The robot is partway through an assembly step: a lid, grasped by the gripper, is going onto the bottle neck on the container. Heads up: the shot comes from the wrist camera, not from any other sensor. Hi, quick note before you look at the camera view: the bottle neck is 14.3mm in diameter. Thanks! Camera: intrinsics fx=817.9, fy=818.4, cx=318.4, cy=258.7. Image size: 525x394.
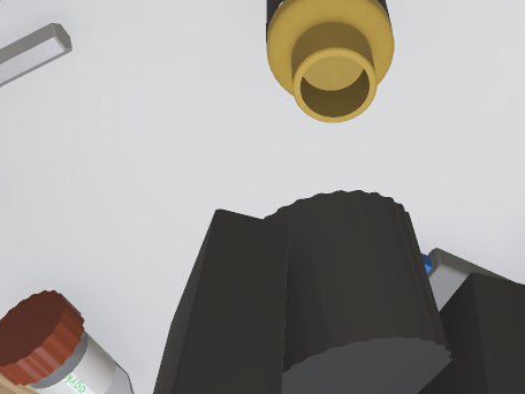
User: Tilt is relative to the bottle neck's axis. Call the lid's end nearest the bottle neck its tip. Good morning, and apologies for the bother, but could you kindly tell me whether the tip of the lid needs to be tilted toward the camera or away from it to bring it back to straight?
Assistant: Away

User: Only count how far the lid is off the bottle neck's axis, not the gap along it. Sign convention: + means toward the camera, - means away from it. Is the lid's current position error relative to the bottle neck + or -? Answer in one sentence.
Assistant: The error is +.

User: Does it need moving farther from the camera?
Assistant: Yes.

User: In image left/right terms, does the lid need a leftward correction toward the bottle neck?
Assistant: No

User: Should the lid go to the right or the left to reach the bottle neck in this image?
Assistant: The right

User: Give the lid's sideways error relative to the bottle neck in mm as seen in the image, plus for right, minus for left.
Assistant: -3.2 mm

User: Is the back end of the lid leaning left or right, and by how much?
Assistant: Right, 7°

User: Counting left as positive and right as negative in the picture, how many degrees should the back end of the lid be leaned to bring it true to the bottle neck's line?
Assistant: 7°
